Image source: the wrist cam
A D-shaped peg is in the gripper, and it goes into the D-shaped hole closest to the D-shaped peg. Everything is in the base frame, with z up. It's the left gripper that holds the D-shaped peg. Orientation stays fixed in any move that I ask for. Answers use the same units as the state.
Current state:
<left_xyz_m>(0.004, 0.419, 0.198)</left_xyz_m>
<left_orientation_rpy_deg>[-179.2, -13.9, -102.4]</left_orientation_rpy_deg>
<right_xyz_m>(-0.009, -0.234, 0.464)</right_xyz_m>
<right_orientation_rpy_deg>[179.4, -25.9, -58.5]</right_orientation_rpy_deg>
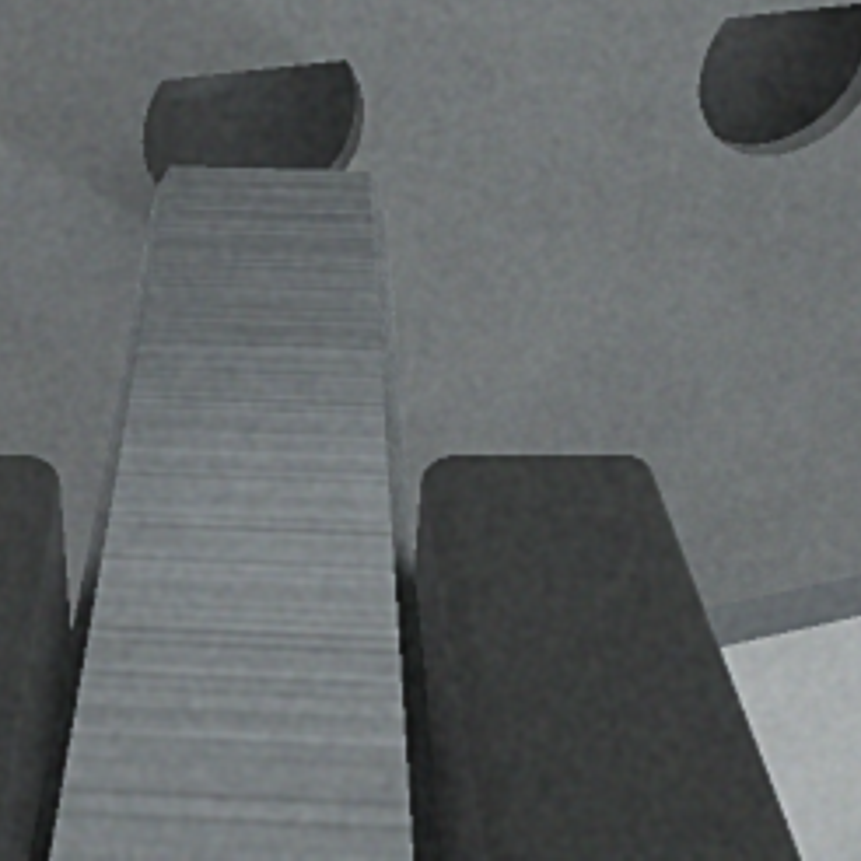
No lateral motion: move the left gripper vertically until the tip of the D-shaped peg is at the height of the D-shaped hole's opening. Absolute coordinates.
(0.004, 0.419, 0.190)
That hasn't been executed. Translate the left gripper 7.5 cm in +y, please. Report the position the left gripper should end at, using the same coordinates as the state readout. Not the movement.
(0.004, 0.494, 0.198)
